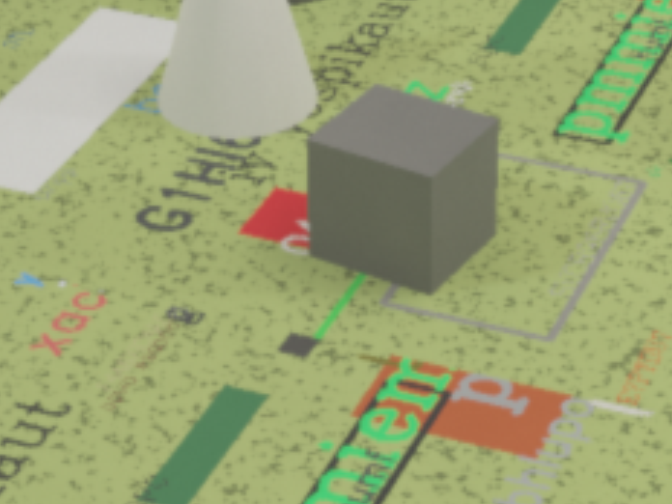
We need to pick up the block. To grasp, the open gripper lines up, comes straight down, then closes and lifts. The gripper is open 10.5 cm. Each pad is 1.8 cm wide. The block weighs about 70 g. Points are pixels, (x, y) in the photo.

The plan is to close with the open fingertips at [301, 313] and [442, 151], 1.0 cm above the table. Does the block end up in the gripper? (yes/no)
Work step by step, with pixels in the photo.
Way in: clear.
The fingers overlap it by 3.2 cm from their tips.
Width at the pads: 4.1 cm
Once gripped, the pads press on it head-on.
Weight: about 70 g
Center of mass: [403, 188], 0.5 cm horizontally from the middle of where it's gripped
The pads can hold that.
Answer: yes
